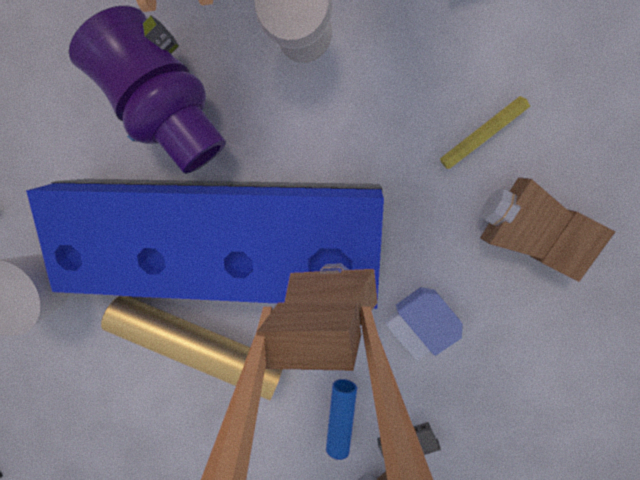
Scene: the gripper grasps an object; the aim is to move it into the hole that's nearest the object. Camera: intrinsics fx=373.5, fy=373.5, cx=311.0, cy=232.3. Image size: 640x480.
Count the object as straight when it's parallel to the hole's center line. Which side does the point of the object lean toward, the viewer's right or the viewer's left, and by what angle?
The viewer's right, 8°
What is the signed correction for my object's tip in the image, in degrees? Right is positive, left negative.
-8°
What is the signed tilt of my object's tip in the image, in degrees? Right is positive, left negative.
8°
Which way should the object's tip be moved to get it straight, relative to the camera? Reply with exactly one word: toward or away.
toward
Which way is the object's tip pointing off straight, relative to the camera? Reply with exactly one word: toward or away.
away
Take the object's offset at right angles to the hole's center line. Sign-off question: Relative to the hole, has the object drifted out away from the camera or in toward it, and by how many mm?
Out away from the camera, 2 mm
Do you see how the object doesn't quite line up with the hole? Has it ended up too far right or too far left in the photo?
It's ended up too far right.
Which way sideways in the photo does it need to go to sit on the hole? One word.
left
